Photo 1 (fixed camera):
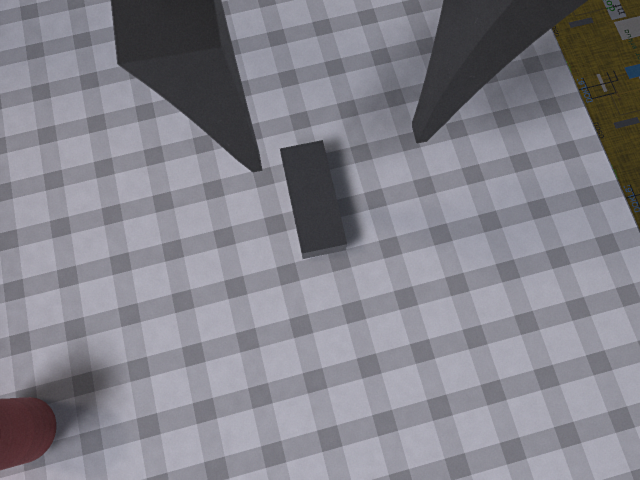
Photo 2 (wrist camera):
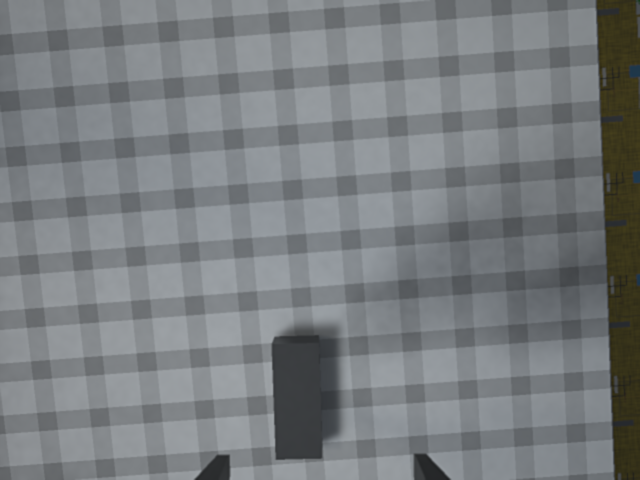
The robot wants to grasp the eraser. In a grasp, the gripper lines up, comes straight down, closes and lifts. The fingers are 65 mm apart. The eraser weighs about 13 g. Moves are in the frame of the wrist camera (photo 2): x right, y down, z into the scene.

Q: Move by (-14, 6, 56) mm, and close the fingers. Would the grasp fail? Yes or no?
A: No

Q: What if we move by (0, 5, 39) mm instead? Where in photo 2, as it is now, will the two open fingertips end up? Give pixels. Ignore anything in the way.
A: (250, 426) and (392, 425)

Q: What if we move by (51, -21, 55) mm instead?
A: (359, 359) and (490, 358)
